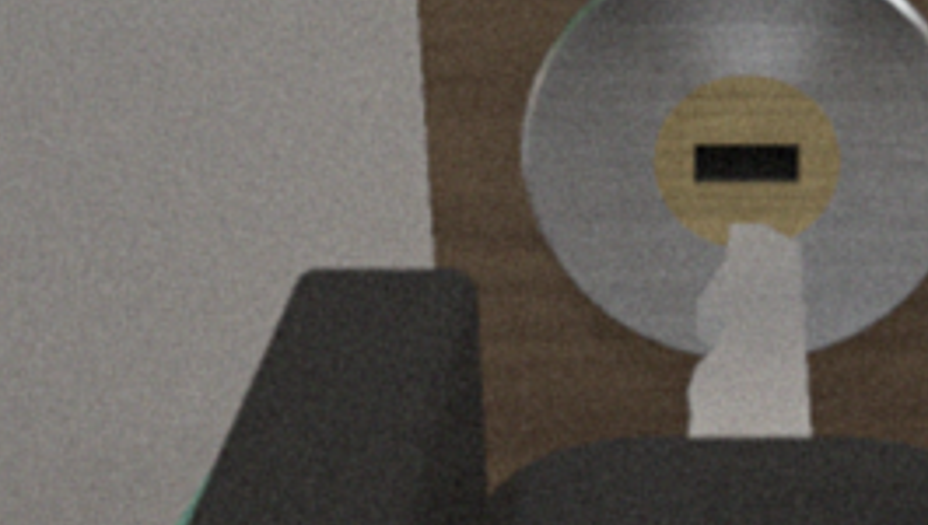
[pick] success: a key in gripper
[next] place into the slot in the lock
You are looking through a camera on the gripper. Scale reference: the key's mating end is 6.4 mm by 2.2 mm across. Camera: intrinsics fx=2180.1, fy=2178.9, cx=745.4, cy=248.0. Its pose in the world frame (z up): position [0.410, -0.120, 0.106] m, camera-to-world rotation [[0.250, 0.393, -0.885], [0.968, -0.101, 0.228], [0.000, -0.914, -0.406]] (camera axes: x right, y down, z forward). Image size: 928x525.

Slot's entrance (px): (747, 162)
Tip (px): (745, 239)
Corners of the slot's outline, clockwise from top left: (693, 142), (801, 142), (800, 183), (693, 182)
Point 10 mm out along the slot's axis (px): (746, 222)
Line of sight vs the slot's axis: 22°
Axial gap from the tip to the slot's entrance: 12 mm
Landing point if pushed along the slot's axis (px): (747, 167)
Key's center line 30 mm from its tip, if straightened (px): (741, 486)
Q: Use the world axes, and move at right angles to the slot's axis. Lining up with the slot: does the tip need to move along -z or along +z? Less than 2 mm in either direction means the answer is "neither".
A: neither
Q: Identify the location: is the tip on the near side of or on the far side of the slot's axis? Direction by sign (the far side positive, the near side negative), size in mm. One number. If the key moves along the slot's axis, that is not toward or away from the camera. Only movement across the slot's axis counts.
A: 0
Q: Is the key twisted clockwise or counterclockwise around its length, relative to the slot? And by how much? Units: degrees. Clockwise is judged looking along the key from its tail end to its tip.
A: 0°
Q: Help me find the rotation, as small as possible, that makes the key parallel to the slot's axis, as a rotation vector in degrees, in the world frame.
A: [0, 0, 0]
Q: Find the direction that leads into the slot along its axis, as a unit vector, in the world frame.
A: [-0.97, 0.26, 0.00]
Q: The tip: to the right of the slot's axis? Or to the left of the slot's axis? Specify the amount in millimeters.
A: 0 mm
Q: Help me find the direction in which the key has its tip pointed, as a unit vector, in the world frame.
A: [-0.97, 0.25, 0.00]
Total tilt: 0°
